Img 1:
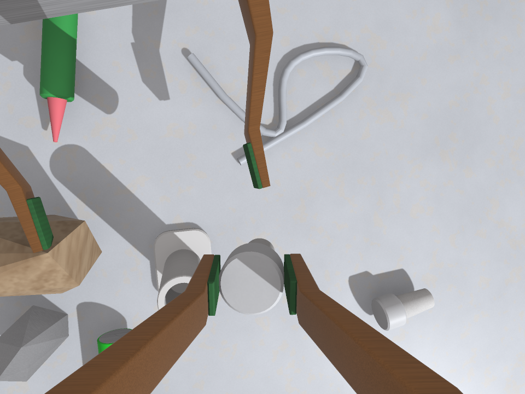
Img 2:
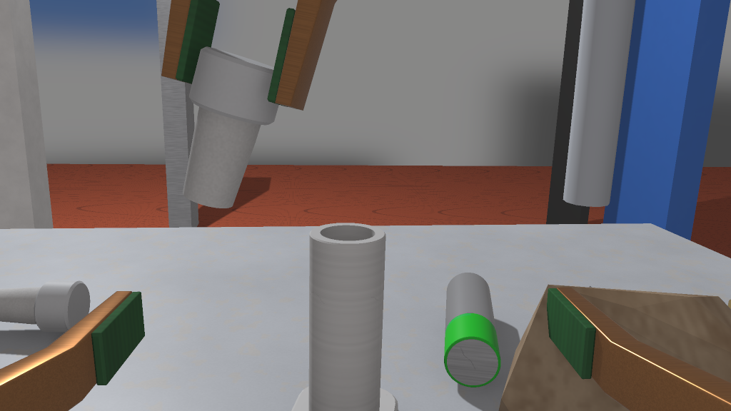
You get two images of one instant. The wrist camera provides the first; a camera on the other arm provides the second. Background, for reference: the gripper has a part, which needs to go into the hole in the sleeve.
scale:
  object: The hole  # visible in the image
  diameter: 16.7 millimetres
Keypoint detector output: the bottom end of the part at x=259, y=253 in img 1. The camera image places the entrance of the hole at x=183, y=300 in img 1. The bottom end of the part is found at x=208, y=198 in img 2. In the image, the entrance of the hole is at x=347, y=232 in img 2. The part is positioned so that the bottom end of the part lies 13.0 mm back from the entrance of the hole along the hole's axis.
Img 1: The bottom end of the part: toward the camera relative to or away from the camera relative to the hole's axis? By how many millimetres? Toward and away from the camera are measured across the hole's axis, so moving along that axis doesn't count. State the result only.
toward, 11.1 mm
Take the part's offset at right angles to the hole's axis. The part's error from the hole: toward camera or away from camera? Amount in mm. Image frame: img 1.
Toward camera, 11.1 mm.
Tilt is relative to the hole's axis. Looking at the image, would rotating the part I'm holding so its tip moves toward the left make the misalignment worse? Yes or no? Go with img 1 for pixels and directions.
No
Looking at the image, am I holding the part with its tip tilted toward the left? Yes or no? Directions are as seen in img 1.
No
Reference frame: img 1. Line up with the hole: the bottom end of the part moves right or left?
left
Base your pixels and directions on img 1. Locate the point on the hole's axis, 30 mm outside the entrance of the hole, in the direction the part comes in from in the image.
x=182, y=326
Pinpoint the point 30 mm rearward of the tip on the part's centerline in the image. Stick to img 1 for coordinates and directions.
x=253, y=276
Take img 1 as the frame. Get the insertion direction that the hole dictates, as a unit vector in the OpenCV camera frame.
[-0.21, -0.06, 0.98]
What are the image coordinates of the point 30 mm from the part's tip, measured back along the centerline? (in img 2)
x=237, y=92
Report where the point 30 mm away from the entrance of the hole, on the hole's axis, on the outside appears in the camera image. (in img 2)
x=349, y=133
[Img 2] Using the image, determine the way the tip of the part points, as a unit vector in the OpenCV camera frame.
[-0.31, 0.93, 0.22]
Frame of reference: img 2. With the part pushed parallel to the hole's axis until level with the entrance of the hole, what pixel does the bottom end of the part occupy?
x=209, y=244
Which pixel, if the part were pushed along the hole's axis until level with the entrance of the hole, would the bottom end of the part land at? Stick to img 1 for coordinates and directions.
x=254, y=247
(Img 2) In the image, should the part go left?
No
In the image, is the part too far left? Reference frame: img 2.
Yes
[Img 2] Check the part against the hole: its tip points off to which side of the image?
Left
